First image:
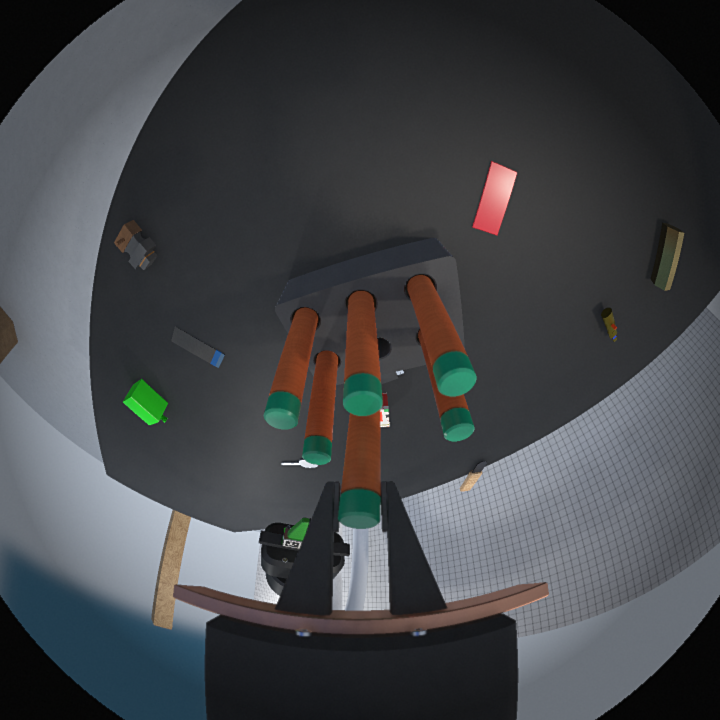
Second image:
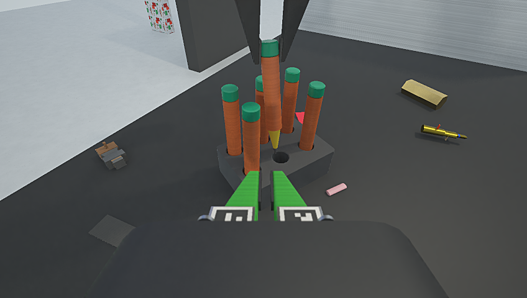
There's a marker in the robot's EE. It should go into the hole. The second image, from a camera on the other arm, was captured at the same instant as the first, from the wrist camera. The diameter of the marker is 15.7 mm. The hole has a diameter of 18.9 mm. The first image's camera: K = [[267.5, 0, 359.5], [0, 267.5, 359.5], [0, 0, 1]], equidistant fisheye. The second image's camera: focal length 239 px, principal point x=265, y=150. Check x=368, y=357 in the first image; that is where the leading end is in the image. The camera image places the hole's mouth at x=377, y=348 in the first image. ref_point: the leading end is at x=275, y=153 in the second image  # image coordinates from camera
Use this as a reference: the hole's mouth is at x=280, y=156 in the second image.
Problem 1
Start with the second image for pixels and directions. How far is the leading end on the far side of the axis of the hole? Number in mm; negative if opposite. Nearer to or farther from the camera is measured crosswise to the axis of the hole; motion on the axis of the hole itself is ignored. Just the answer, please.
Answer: -3.5

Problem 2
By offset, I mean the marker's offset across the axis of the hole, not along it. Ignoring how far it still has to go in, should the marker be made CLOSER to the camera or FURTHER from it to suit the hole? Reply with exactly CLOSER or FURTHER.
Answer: FURTHER

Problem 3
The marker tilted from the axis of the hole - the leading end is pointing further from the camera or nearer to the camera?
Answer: Nearer

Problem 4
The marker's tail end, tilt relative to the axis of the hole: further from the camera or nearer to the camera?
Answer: Further

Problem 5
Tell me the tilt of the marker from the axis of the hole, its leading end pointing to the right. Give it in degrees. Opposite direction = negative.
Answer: +7

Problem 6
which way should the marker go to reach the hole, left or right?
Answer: right

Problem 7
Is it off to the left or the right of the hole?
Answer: left
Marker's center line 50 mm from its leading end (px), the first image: x=365, y=407
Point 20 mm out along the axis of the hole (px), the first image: x=379, y=368
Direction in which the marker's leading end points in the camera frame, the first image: [0.05, -0.54, 0.84]
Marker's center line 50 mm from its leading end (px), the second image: x=273, y=111
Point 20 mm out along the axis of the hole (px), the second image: x=281, y=143
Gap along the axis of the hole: 7.6 mm
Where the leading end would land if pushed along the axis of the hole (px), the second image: x=275, y=158
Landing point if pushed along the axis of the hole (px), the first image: x=367, y=350
